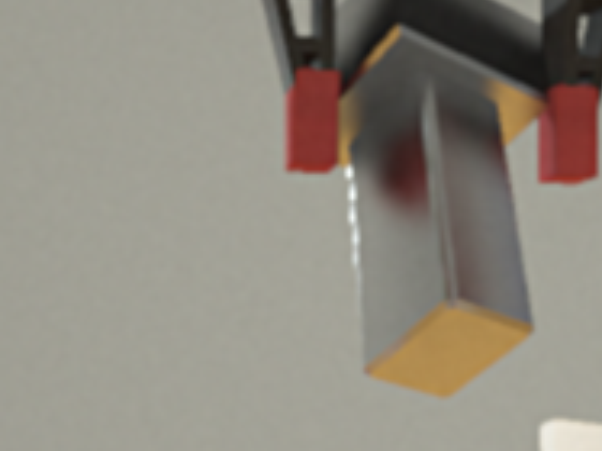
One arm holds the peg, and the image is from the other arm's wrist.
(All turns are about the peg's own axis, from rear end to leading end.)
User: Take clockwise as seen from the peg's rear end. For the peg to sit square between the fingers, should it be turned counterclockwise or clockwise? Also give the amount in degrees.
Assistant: clockwise, 25°
